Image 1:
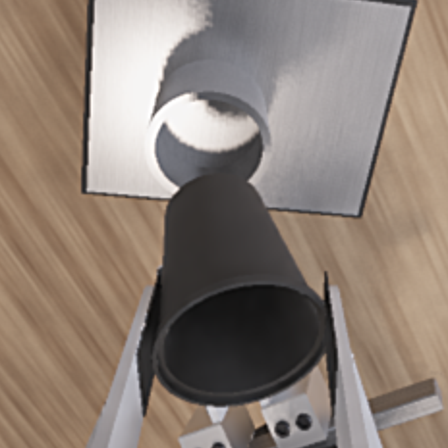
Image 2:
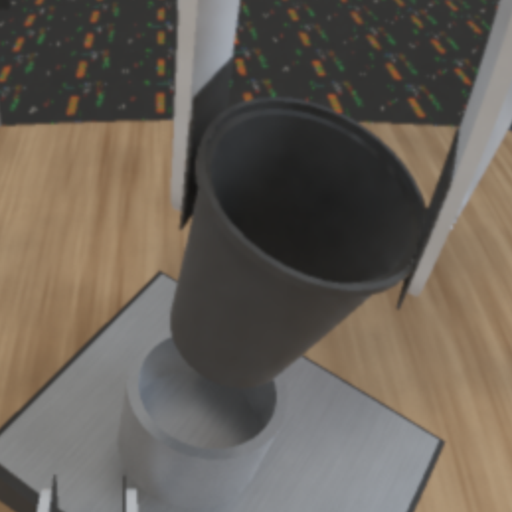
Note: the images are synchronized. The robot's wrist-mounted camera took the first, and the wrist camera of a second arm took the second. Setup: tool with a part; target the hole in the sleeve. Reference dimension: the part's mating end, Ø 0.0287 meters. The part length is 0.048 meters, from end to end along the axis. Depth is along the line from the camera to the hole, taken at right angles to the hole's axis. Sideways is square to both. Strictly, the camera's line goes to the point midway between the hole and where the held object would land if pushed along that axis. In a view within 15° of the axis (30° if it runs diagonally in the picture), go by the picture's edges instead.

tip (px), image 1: [214, 213]
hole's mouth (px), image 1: [208, 149]
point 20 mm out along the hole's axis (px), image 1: [208, 180]
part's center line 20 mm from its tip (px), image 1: [224, 260]
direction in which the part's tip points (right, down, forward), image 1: [-0.22, -0.49, 0.84]
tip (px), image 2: [233, 328]
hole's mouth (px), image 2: [208, 386]
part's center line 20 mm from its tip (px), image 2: [263, 278]
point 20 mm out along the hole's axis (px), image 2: [224, 339]
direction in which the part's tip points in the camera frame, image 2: [-0.16, 0.52, 0.84]
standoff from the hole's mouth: 3.07 cm
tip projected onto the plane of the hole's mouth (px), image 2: [207, 403]
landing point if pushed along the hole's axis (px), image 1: [214, 161]
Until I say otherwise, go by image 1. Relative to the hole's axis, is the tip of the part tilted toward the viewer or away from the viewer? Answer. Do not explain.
toward
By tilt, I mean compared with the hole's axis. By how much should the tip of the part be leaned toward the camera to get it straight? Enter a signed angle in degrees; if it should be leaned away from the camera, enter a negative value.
-5°
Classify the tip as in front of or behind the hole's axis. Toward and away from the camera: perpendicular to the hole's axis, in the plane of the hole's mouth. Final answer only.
behind
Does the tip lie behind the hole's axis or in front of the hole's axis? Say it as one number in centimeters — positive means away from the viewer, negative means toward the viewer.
0.46
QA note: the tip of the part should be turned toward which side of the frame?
Right
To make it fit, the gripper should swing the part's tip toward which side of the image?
Right
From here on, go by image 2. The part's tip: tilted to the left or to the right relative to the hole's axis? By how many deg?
8° left
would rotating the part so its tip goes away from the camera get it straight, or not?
no
